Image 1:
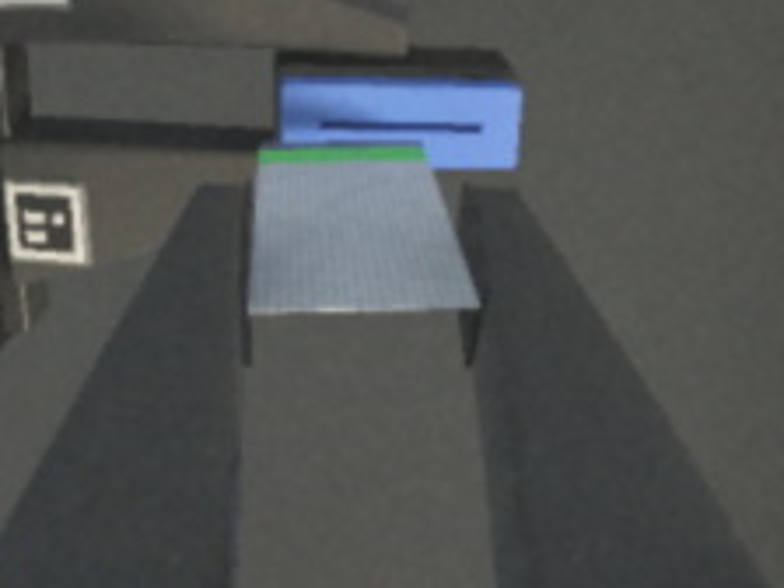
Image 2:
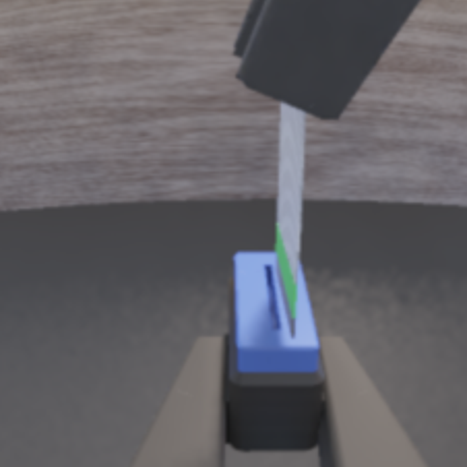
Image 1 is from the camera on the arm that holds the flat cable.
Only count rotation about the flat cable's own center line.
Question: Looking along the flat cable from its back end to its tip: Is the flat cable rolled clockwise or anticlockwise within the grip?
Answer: Anticlockwise
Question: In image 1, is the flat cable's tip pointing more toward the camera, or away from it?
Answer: Away
